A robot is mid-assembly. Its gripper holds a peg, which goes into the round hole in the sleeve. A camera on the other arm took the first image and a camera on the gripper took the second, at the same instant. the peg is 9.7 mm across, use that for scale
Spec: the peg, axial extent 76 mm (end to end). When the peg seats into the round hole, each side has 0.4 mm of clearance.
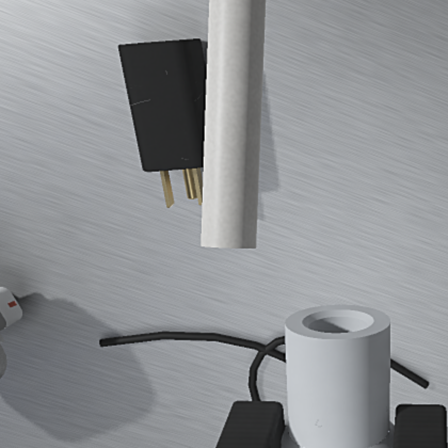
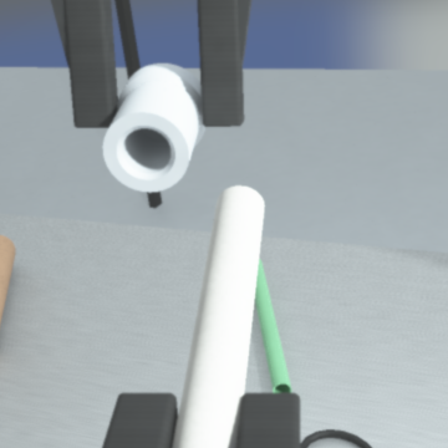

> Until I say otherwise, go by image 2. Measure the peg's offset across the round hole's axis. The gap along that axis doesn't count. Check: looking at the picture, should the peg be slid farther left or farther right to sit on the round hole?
Farther left

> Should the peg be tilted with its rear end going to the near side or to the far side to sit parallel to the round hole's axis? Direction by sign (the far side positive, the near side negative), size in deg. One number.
-12

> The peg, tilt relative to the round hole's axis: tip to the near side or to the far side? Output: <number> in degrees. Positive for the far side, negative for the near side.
-12
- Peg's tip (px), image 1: (228, 246)
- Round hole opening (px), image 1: (338, 320)
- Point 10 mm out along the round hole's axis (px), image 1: (337, 265)
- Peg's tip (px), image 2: (240, 205)
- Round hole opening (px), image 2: (146, 153)
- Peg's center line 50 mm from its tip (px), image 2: (212, 400)
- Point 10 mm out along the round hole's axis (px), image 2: (138, 172)
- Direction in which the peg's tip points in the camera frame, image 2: [0.05, -0.65, 0.76]
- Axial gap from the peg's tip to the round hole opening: 11.3 mm
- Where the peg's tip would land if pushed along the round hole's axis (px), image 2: (243, 181)
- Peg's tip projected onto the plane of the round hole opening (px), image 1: (232, 306)

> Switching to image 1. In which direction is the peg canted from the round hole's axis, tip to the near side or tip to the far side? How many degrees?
Near side, 11°

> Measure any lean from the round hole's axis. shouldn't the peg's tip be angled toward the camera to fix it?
no

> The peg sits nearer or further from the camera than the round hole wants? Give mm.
Further, 11.0 mm.

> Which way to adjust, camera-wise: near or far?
Near.
